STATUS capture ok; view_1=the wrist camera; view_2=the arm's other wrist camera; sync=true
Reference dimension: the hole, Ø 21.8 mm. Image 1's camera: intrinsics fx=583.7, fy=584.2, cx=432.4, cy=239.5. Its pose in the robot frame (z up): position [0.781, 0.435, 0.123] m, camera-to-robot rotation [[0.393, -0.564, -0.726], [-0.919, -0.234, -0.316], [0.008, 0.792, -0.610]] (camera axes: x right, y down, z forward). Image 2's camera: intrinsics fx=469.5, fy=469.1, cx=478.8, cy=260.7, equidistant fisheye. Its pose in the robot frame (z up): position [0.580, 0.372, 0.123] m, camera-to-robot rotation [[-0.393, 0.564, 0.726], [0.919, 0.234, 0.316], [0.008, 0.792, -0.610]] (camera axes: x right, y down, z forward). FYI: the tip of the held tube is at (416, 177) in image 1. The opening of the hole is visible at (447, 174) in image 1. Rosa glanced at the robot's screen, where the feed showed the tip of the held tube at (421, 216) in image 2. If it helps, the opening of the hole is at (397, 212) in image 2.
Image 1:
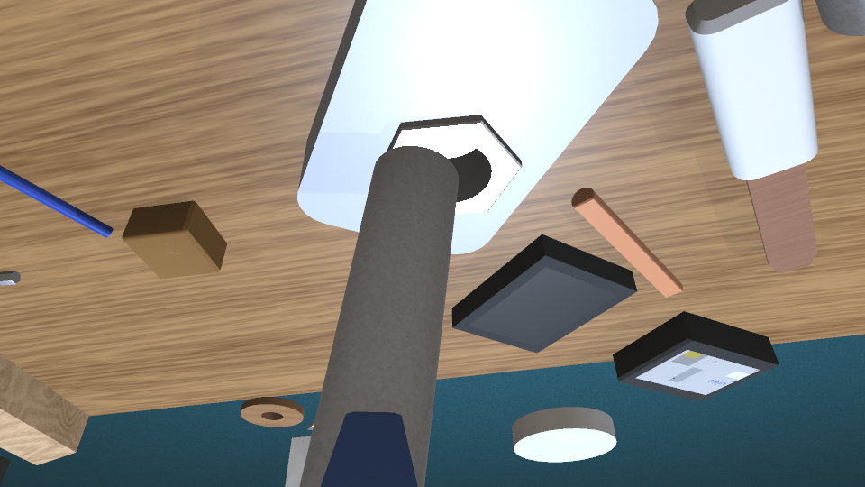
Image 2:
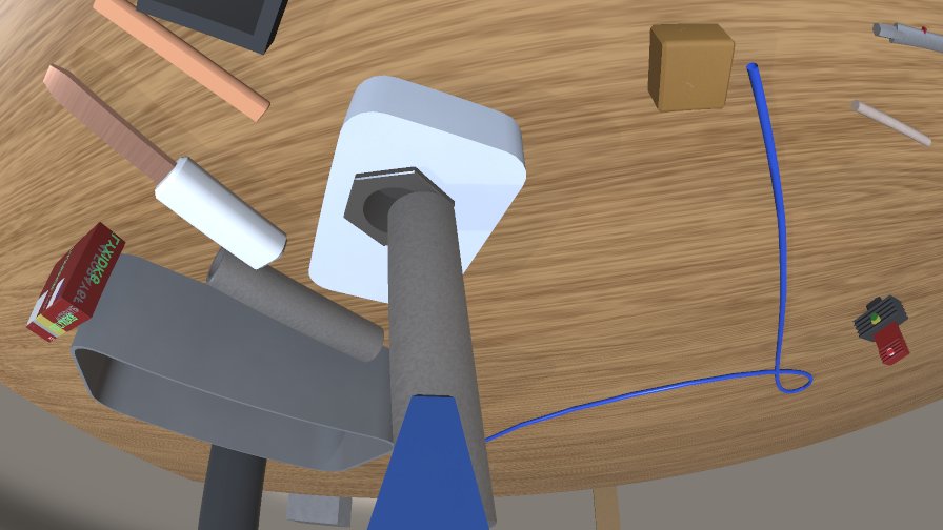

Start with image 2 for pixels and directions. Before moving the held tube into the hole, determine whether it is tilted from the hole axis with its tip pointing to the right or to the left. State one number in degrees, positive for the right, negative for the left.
-6
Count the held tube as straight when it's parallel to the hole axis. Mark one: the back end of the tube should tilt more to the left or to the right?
left
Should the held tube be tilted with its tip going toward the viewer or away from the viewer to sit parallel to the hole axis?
toward
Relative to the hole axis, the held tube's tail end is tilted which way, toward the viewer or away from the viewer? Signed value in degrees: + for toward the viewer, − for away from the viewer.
2
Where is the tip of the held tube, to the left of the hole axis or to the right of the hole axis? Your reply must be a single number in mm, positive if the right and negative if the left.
7.8
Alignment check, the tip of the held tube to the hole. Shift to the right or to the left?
left
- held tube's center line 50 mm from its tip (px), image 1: (383, 365)
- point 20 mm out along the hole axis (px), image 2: (389, 263)
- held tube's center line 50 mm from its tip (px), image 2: (431, 361)
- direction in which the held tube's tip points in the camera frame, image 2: [-0.12, -0.78, 0.62]
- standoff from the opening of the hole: 1.4 mm
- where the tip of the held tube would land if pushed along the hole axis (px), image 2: (421, 213)
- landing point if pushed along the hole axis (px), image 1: (416, 172)
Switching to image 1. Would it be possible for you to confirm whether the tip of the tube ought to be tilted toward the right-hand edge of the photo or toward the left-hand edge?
It ought to be tilted toward the left-hand edge.
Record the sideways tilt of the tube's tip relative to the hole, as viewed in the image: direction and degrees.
Right, 7°
